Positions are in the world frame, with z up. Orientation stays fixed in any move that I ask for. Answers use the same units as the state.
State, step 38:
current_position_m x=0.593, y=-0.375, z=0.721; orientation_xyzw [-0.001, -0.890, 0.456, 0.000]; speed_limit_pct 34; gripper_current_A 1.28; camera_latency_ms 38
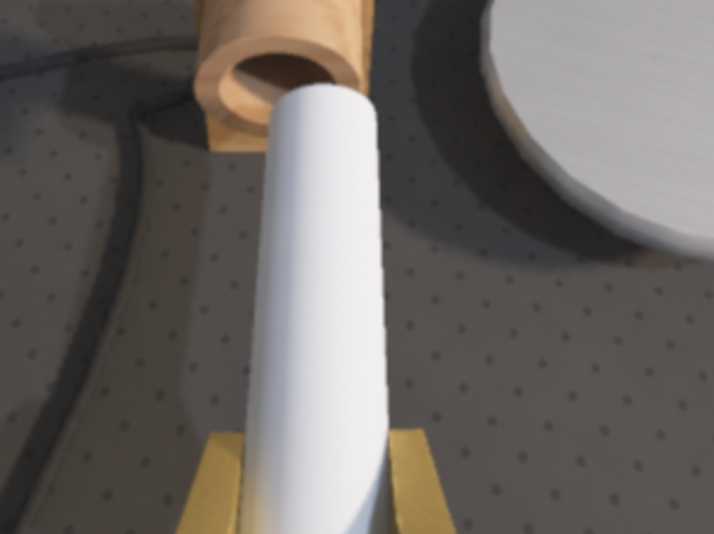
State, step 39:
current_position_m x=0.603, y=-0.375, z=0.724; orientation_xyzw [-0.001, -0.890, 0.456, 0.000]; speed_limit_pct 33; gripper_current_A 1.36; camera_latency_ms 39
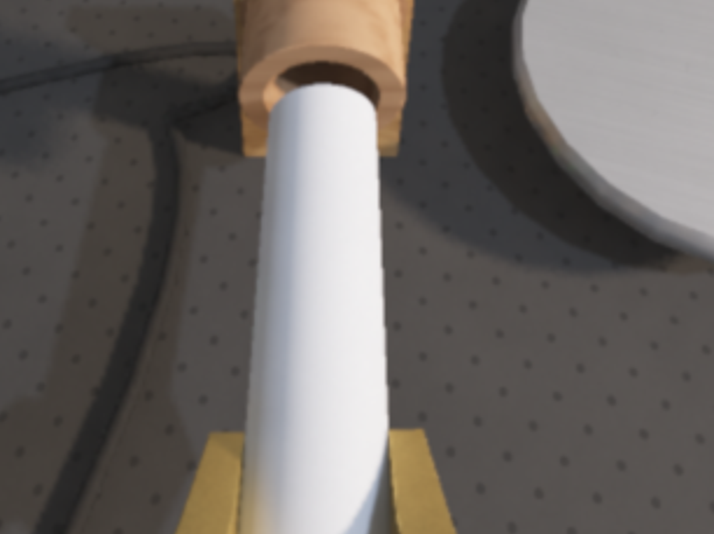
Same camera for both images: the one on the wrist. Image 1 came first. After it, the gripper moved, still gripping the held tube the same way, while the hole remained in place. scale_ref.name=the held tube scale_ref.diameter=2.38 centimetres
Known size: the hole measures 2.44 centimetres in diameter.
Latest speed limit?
33%
